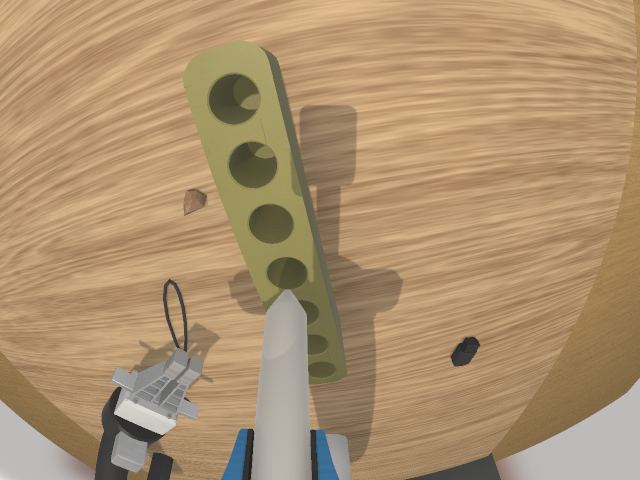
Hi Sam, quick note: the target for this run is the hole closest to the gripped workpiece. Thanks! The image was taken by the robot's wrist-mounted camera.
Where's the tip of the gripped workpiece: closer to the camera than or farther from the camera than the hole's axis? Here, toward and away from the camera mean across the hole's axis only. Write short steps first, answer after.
Tip at (287, 292), hole at (287, 274)
Gap along the axis ≈ 18.1 mm
Pushed straight in, it lands at (288, 270)
Its miss has a component of 4.8 px closer to the camera
Scale that way ≈ 1.51 px/mm
Offset = 4.8 / 1.51 = 3.2 mm
Answer: Closer

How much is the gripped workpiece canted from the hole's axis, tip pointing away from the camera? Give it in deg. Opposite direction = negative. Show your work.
If it were straight, the gripped workpiece would be seen about 41° from end-on
It's seen about 41° from end-on
Its tail end leans 41 - 41 = 0°
Answer: 0
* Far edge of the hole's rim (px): (286, 290)
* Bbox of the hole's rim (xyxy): [266, 258, 307, 290]
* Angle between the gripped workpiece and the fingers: 8°
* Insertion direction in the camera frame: [-0.05, -0.52, 0.85]
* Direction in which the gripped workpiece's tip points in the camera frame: [-0.05, -0.52, 0.86]
